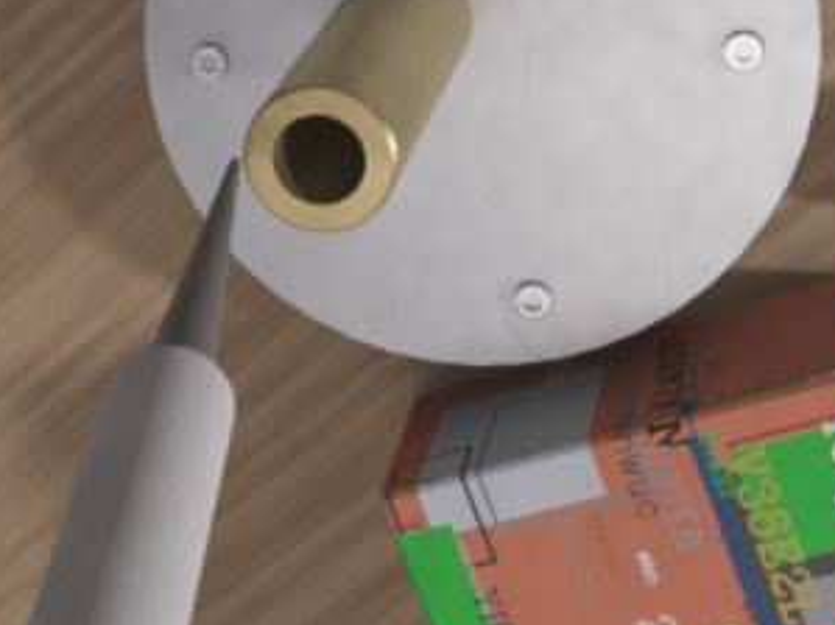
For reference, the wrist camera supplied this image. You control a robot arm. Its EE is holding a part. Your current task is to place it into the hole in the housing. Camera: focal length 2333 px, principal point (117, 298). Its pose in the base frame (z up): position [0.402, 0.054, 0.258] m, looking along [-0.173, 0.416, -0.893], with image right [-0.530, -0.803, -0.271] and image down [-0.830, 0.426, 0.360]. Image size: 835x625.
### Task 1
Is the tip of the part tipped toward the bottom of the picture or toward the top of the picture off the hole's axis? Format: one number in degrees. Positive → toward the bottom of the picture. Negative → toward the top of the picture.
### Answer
-2.8
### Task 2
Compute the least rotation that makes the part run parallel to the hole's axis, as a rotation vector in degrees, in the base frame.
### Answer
[-5, 6, 0]
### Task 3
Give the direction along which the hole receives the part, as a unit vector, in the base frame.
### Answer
[0.00, 0.00, -1.00]
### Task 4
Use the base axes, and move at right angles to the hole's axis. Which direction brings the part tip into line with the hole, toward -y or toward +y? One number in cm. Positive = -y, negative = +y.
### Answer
0.63
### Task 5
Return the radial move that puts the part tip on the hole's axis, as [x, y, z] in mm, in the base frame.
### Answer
[-3.6, -6.3, 0.0]
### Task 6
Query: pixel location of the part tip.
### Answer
(235, 163)
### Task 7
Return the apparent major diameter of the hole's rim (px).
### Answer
96
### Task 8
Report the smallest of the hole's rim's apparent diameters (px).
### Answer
89
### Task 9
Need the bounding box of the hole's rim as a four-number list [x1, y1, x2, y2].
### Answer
[272, 114, 366, 205]
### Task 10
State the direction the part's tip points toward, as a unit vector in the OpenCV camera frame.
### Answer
[0.14, -0.41, 0.90]
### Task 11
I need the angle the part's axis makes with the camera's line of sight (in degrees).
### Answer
22.0
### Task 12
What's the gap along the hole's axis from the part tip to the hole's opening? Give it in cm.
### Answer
0.15 cm
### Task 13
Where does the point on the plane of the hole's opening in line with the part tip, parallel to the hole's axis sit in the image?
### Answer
(239, 158)
